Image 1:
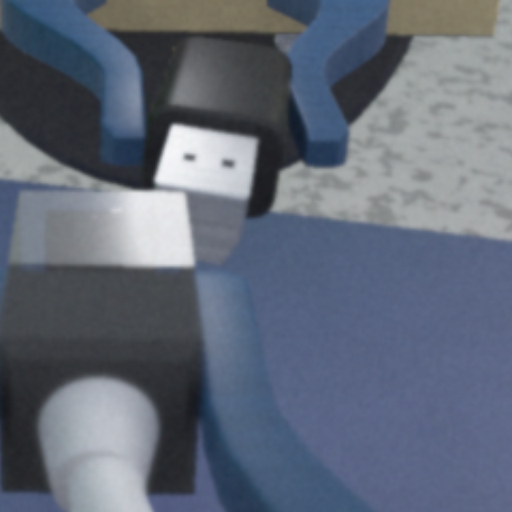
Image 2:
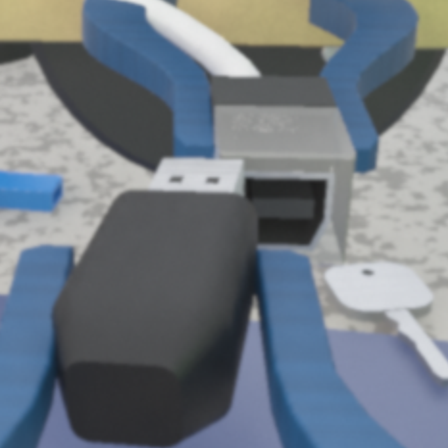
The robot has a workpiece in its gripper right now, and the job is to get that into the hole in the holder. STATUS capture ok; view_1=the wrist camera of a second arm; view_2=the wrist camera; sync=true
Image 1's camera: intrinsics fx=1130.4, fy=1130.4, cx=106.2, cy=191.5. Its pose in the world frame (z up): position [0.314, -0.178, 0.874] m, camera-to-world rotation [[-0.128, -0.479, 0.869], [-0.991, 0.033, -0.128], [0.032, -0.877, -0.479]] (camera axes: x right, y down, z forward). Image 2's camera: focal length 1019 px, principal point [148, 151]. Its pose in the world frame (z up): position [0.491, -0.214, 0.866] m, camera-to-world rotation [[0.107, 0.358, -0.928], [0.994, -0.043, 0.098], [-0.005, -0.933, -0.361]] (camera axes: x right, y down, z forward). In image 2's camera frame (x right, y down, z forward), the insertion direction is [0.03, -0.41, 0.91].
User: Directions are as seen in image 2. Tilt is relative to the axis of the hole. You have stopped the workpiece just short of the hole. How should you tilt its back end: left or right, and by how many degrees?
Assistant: Right, 10°
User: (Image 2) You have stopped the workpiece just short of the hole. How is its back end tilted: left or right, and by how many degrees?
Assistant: Left, 10°
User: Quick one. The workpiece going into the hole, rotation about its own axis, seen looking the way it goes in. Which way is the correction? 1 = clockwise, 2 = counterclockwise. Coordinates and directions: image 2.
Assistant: 1
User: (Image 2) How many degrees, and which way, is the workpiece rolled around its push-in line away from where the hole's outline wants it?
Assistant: 4° counterclockwise.
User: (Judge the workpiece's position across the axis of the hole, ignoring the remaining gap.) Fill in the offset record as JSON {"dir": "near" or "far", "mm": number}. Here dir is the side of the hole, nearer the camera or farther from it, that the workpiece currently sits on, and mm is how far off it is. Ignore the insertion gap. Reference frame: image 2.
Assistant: {"dir": "near", "mm": 4.0}
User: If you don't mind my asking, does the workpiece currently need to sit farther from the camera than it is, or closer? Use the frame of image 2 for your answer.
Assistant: farther
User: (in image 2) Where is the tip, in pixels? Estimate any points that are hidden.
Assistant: [204, 191]
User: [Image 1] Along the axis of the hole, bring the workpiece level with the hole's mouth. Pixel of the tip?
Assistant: [197, 231]
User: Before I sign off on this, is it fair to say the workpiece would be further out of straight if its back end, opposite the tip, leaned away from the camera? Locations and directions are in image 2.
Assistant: No
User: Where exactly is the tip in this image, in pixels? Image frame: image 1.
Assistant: [196, 226]
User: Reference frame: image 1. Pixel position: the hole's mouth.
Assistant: [101, 257]
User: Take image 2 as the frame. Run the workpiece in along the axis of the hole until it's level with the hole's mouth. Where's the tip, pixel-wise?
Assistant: [204, 187]
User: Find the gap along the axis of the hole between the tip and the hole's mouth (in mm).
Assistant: 1.0 mm
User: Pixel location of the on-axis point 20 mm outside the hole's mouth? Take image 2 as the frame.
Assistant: [306, 320]
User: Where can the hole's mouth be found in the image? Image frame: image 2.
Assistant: [283, 212]
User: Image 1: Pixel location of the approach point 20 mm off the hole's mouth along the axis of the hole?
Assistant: [102, 163]
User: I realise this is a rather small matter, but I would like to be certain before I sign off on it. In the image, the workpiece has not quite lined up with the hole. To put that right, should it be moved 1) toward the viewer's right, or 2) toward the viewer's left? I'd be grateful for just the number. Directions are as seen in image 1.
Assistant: 2
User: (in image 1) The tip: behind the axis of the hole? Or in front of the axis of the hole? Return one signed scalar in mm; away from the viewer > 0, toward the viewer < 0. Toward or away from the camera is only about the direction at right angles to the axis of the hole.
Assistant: -1.9
